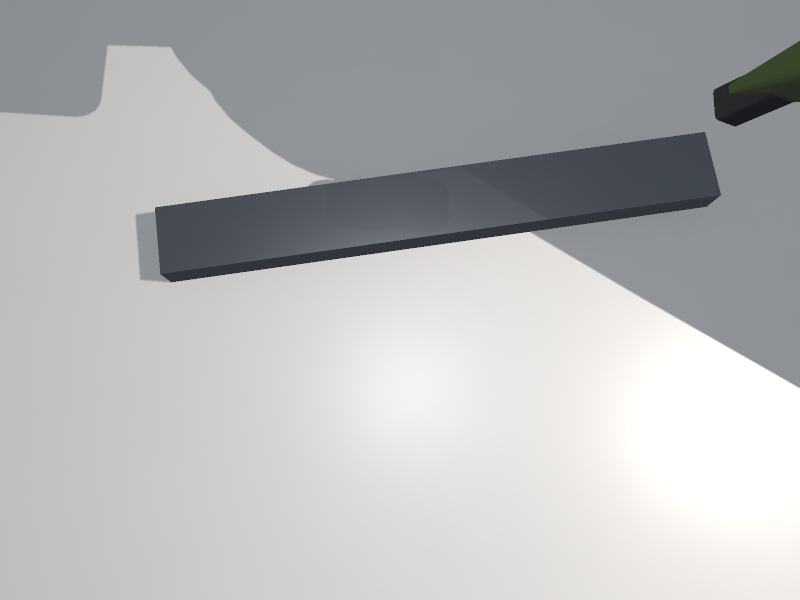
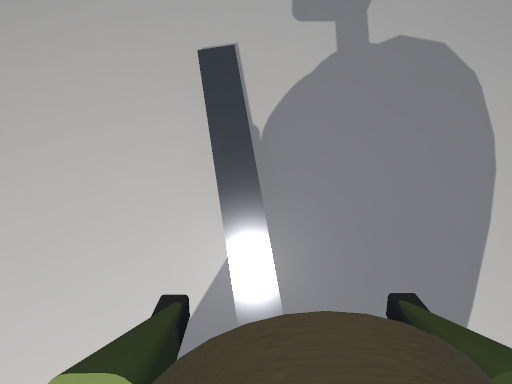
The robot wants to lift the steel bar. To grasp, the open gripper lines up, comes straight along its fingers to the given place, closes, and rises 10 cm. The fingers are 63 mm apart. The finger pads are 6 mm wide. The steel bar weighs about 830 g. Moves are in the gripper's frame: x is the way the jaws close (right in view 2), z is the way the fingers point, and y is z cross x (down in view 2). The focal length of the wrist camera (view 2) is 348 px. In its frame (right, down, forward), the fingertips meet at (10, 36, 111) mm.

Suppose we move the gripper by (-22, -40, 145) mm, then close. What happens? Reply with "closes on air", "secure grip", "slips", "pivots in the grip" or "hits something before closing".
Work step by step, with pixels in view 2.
Open fingertips: (192, 135) and (283, 135)
Their height above the table: 26 mm
Way in: clear.
Between the pads: nothing. They close 10 mm short of it.
Answer: closes on air

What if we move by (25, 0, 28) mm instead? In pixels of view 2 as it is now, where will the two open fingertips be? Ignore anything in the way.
(264, 265) and (422, 264)

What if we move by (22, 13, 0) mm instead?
(257, 340) and (448, 339)

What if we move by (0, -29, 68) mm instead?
(211, 173) and (340, 172)

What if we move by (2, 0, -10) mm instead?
(191, 325) and (407, 323)

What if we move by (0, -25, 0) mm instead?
(184, 232) and (393, 230)

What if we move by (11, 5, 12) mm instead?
(227, 299) and (403, 298)

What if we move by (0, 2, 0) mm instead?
(189, 310) and (385, 309)
